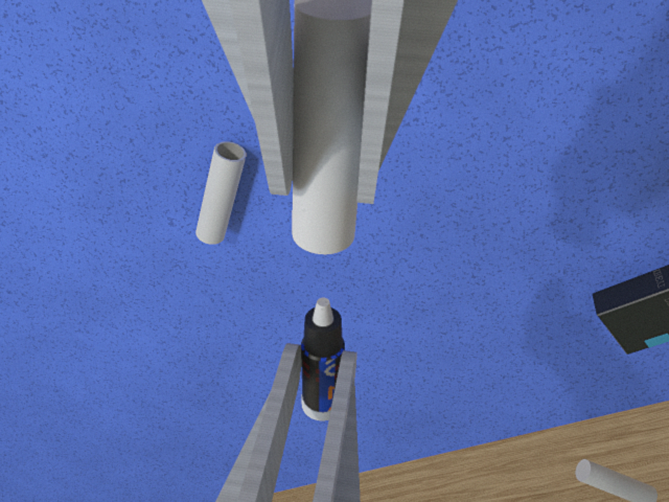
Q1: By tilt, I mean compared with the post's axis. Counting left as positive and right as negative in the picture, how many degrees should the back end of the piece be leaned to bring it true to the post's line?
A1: 2°
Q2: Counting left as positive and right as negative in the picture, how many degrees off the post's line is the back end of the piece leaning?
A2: -2°
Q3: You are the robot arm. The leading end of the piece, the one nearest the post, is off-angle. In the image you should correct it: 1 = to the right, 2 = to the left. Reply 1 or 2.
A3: 1
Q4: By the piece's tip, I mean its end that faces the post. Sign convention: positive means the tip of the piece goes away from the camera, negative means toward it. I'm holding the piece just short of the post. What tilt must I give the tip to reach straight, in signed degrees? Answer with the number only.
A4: -2
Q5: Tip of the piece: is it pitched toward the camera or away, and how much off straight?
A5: Away, 2°
